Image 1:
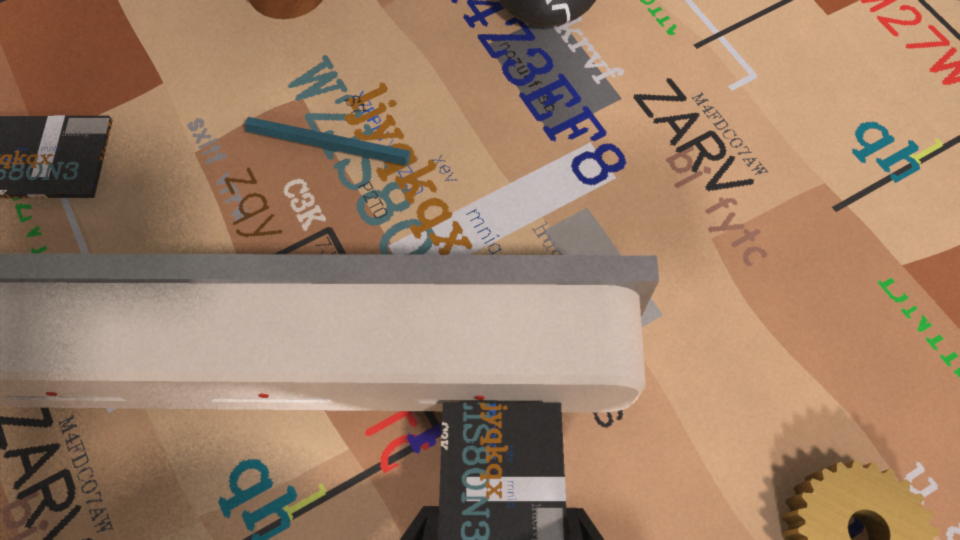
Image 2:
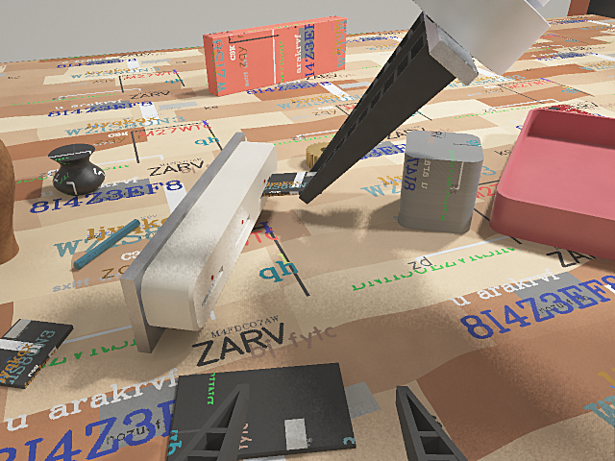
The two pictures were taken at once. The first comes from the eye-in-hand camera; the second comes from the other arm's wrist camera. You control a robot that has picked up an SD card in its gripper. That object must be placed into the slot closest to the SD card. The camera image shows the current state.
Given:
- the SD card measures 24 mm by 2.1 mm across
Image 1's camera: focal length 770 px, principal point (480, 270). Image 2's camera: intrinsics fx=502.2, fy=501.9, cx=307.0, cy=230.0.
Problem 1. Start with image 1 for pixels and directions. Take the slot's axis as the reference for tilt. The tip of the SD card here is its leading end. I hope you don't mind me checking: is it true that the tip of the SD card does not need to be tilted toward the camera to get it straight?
No
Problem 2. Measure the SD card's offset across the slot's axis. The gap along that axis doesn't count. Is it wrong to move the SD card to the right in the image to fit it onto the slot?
Yes
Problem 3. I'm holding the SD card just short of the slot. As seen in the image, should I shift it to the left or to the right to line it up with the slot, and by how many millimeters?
To the left, 4 mm
